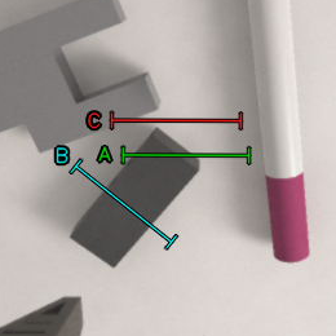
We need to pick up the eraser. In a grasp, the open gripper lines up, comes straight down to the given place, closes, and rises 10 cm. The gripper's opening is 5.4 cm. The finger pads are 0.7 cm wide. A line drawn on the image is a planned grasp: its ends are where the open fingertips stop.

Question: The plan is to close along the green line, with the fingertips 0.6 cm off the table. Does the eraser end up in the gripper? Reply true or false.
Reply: false
